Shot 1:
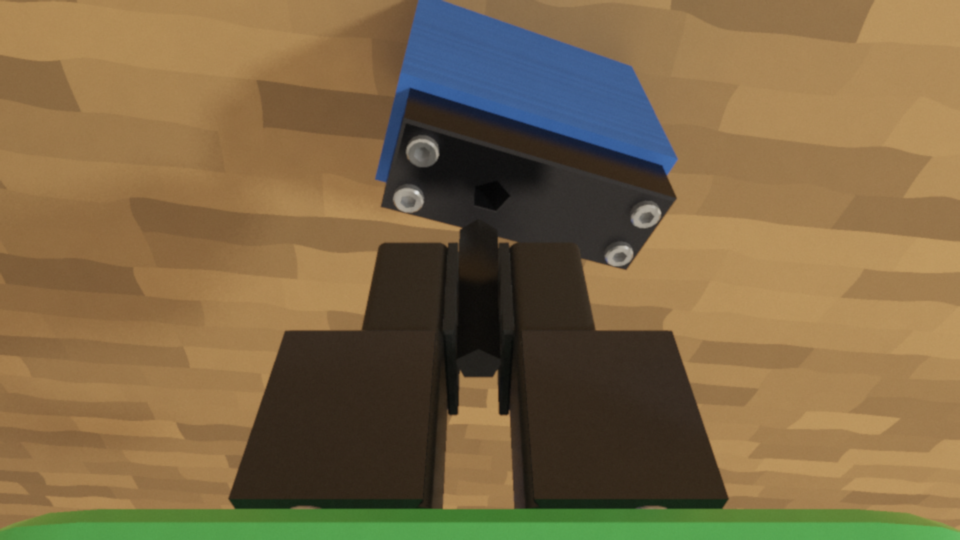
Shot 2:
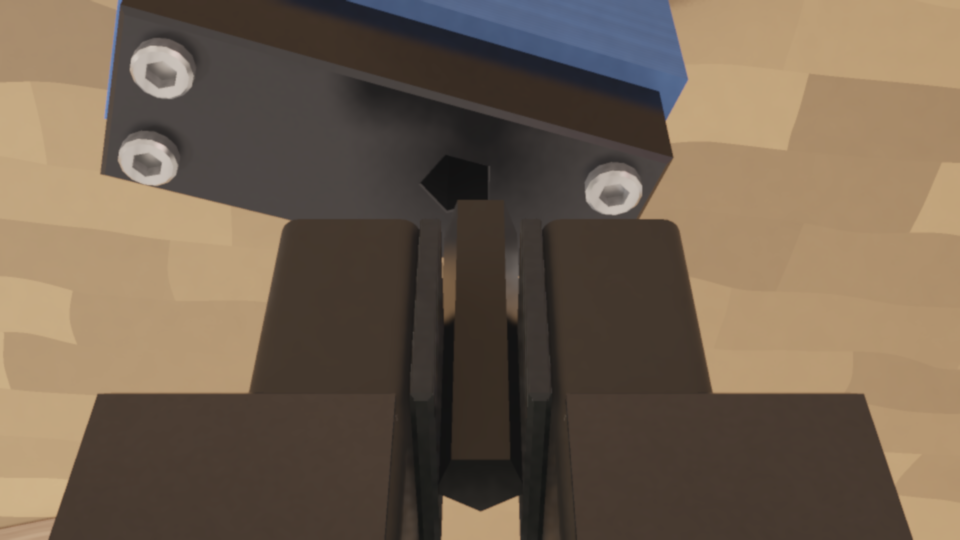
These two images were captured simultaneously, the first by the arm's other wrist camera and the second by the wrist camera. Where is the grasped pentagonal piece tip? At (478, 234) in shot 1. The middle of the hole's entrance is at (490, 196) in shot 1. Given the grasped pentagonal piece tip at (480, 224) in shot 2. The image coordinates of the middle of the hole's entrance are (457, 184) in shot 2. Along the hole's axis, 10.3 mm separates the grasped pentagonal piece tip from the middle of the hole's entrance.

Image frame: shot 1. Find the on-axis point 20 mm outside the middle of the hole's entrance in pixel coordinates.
(492, 255)

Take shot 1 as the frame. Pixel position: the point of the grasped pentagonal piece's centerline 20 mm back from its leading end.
(478, 301)

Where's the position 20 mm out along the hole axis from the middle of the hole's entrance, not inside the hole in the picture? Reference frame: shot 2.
(455, 302)

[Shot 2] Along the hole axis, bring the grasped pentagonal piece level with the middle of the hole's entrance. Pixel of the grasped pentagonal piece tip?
(480, 167)

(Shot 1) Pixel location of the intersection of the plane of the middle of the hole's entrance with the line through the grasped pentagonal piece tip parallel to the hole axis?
(478, 205)

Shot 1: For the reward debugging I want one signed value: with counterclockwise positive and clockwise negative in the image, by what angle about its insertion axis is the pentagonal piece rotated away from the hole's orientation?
18°

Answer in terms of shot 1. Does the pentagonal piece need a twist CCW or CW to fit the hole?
It needs an 18° twist CW.

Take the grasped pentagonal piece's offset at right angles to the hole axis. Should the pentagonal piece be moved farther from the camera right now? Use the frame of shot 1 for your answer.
No

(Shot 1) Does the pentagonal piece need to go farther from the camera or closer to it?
Closer to the camera, by 2 mm.

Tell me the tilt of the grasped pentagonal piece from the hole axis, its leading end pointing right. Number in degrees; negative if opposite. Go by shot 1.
0

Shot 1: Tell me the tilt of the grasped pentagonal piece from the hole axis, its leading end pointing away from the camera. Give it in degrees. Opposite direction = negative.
0

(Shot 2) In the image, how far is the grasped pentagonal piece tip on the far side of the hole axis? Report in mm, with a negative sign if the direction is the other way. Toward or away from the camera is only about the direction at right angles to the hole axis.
-3

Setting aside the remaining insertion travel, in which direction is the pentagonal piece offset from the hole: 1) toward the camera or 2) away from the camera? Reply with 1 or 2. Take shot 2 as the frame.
1
